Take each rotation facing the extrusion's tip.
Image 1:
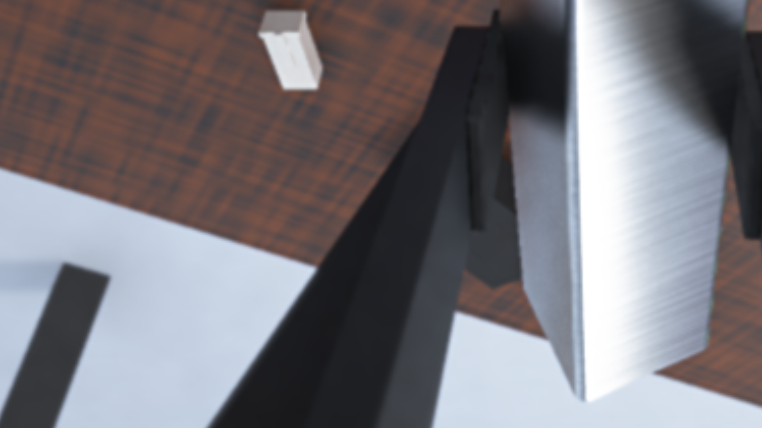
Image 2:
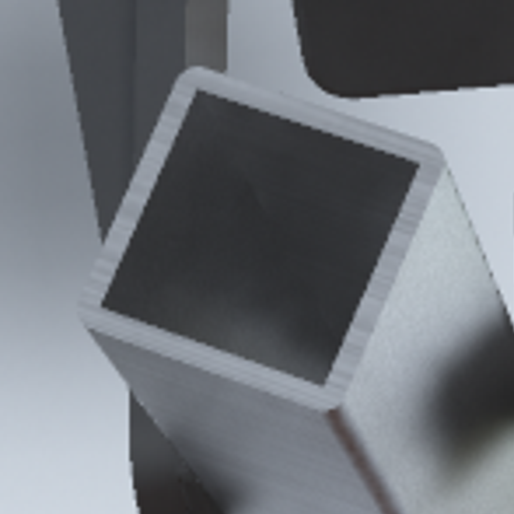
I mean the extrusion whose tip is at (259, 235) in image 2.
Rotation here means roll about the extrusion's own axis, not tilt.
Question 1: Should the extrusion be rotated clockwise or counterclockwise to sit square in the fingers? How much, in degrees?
counterclockwise, 27°
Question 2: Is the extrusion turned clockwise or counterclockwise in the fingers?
clockwise
